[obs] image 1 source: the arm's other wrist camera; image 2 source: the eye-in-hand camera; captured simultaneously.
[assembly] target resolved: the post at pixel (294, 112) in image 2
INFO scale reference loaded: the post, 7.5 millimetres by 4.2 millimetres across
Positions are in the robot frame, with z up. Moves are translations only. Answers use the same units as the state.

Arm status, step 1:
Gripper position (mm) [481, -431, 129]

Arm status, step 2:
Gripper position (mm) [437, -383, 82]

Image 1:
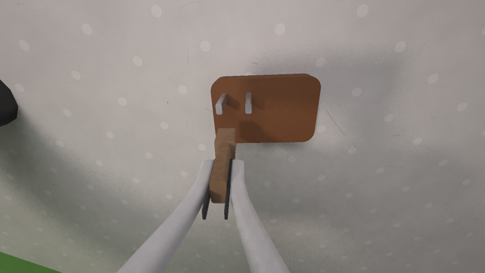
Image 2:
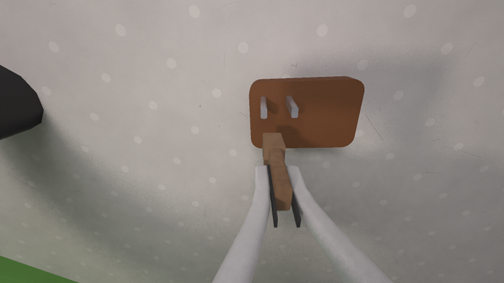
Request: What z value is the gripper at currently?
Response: 82
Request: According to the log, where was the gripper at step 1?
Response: [481, -431, 129]
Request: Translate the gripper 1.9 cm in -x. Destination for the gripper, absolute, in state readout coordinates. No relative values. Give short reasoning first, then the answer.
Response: Now at [437, -383, 82]
Move by [-19, 0, 0]
x: 437 - 19 = 418
y: -383 + 0 = -383
z: 82 + 0 = 82
Answer: [418, -383, 82]
